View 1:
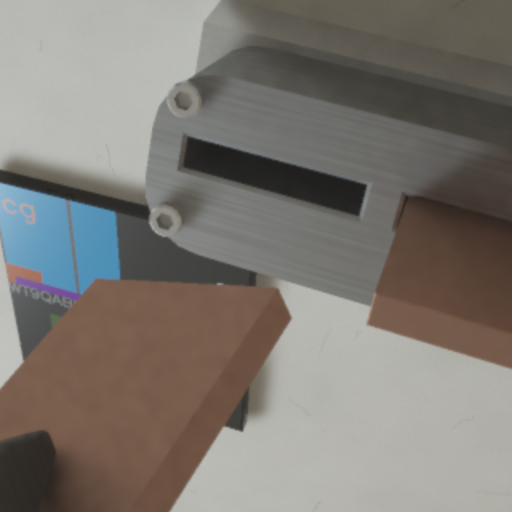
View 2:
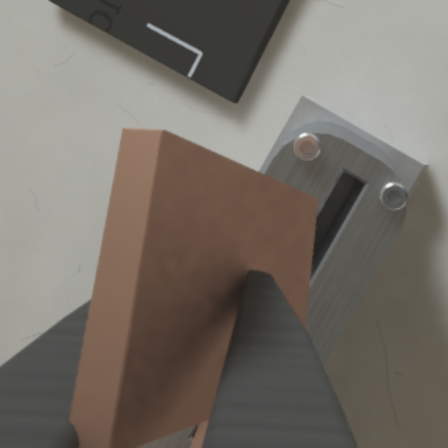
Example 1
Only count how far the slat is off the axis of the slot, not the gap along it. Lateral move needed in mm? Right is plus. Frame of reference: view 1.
0.9 mm
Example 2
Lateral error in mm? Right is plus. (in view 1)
-0.9 mm
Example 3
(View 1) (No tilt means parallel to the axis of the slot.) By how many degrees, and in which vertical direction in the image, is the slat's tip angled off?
20° up
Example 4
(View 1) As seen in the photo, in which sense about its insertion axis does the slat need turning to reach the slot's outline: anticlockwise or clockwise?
clockwise
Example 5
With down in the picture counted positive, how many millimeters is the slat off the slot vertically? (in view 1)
3.5 mm
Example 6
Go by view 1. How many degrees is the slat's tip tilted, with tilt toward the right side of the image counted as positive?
12°
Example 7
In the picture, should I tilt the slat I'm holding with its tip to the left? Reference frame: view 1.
Yes
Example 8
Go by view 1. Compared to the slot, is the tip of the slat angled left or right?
Right.
